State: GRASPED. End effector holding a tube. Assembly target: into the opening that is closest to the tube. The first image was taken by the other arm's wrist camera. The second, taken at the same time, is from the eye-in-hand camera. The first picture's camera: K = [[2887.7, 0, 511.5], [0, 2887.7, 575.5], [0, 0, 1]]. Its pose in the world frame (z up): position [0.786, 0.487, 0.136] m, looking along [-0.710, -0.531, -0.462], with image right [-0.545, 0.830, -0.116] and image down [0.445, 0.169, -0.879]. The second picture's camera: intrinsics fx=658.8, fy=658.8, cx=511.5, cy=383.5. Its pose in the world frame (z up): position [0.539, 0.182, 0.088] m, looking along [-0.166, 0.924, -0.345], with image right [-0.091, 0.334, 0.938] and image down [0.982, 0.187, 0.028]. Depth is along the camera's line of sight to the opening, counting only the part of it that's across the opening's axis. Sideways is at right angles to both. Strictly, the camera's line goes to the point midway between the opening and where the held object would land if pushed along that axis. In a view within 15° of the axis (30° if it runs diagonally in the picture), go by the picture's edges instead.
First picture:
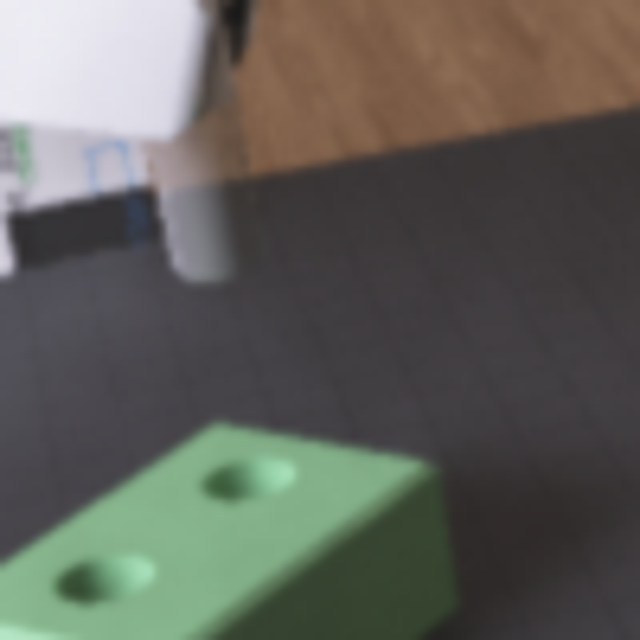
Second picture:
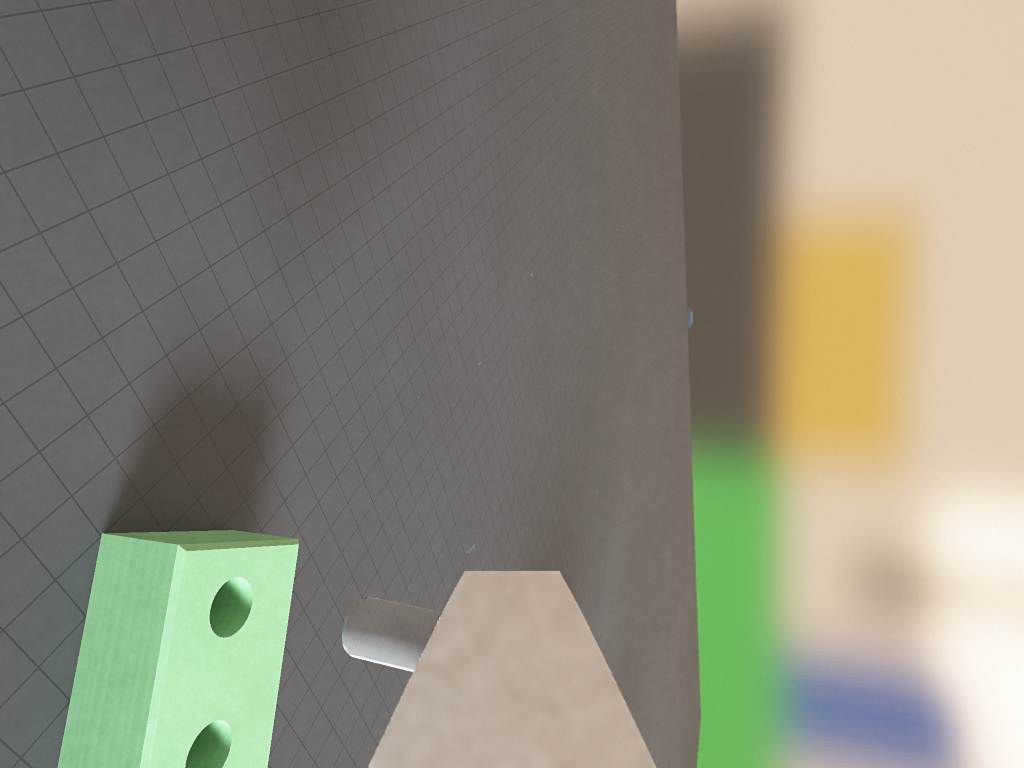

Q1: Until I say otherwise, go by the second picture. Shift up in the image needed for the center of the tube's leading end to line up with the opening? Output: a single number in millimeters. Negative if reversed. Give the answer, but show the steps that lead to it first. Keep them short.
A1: Leading end at (357, 625), opening at (232, 607)
Gap along the axis ≈ 26.3 mm
Pushed straight in, it lands at (237, 603)
Its miss has a component of 4.3 px up in the image
Scale that way ≈ 5.8 px/mm
Offset = 4.3 / 5.8 = 0.7 mm
=> -0.7

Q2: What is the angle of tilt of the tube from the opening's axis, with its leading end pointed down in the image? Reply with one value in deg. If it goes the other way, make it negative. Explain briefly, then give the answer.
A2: Leading end at (357, 625)
10 mm back along its center line: (407, 636)
If it were straight, that would be at (407, 634)
The difference has a component of 2.3 px down in the image
At about 6.36 px/mm, that's 2.3 / 6.36 = 0.4 mm
Its back end leans asin(0.4 / 10) = 2° that way, so its leading end points up in the image
=> -2

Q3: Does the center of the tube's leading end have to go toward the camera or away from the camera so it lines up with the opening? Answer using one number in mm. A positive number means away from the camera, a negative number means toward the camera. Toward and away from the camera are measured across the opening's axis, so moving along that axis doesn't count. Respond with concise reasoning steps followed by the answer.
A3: The second picture: leading end at (357, 625), opening at (232, 607)
The first picture: leading end at (221, 264), opening at (247, 479)
Let g be the gap along the axis, d the offset away from the second picture's camera, and s the offset downward in the second picture
s ≈ -0.7 mm
In the second picture it looks 20.9 mm out along the axis: 0.76 g + 0.65 d = 20.9
In the first picture it looks 23.6 mm out along the axis: 0.91 g - 0.35 d - 0.24 s = 23.6
Solving: g = 26.3 mm, d = 1.4 mm
=> -1.4

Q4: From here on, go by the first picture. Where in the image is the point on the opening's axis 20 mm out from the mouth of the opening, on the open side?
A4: (218, 317)

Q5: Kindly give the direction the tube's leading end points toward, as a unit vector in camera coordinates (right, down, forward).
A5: [0.13, 0.86, 0.50]

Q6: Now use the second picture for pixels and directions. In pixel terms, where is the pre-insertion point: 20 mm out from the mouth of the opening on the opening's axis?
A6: (321, 623)

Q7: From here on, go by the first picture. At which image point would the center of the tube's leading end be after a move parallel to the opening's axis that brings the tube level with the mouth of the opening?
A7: (259, 479)
